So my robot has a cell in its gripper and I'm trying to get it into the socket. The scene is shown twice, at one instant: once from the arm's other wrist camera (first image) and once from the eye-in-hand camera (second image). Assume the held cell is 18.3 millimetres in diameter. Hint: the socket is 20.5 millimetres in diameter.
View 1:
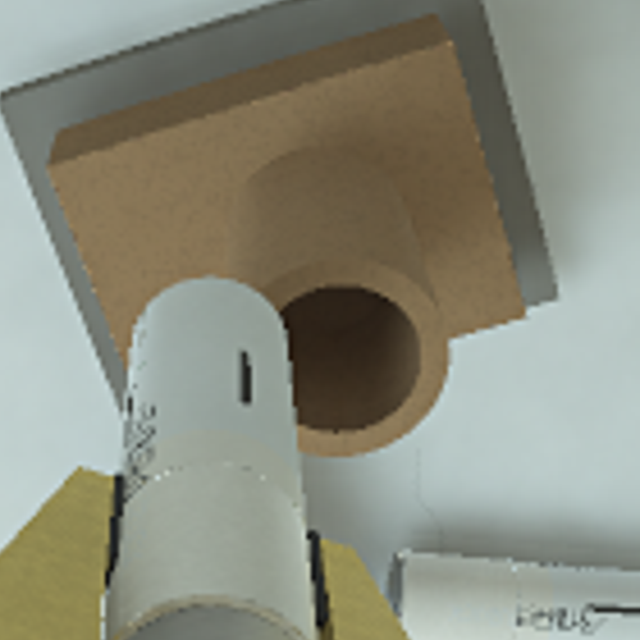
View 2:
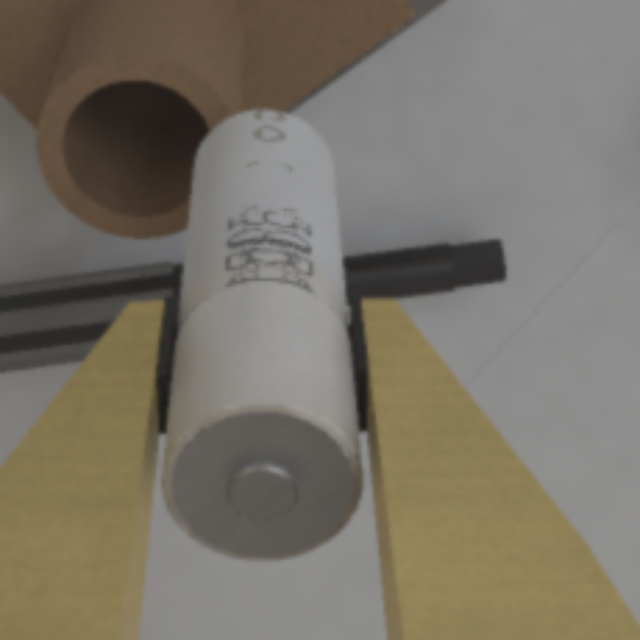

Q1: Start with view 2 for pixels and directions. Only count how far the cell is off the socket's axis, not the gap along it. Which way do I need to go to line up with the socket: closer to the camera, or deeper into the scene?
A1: Deeper into the scene.
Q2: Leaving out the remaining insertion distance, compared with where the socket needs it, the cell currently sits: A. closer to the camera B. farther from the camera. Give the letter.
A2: A
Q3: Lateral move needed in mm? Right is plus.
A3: -16.9 mm
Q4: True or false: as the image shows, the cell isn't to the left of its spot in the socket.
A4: True
